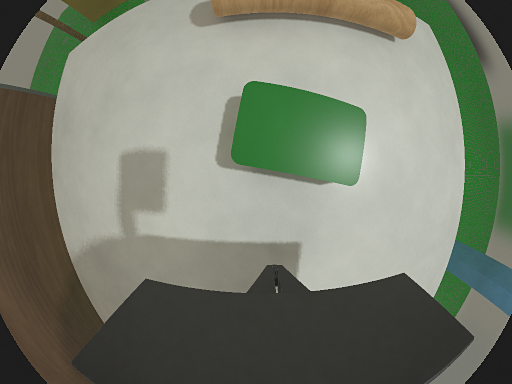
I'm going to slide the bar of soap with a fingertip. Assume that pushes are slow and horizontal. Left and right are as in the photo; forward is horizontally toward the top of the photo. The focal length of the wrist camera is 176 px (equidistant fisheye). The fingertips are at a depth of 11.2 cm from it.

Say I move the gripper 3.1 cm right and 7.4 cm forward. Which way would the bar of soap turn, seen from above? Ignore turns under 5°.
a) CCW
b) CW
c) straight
a

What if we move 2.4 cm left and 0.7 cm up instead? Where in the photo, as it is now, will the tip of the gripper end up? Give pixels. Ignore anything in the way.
(237, 274)

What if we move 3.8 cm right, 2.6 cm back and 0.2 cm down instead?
(320, 291)

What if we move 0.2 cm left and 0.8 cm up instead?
(272, 276)
